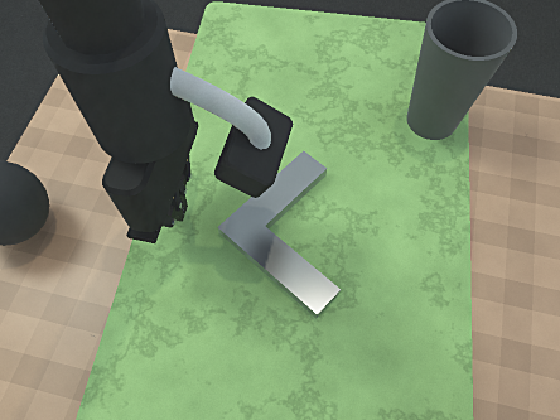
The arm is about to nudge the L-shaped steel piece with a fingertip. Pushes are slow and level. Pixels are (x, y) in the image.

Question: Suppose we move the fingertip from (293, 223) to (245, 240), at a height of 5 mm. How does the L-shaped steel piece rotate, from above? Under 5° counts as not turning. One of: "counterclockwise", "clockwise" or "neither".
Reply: neither
